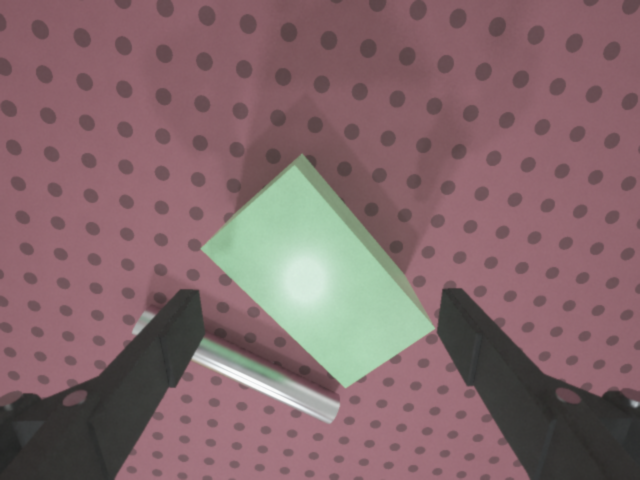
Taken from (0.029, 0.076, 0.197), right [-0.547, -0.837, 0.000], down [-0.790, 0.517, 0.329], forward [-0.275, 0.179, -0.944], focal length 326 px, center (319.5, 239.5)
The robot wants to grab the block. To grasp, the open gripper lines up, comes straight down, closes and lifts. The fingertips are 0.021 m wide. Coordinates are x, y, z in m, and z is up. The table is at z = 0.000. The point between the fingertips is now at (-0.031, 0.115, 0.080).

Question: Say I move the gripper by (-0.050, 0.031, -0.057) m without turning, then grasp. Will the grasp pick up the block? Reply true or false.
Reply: false

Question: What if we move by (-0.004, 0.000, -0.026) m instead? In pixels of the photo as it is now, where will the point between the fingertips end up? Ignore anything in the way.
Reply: (325, 289)

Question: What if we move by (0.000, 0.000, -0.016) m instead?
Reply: (320, 292)

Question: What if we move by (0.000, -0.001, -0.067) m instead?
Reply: (322, 250)

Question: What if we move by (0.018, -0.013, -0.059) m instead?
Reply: (323, 220)

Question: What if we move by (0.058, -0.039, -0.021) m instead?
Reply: (323, 131)

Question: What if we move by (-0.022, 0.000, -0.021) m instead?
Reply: (345, 321)

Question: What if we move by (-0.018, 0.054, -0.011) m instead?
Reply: (247, 379)

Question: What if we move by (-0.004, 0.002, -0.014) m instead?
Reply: (321, 302)
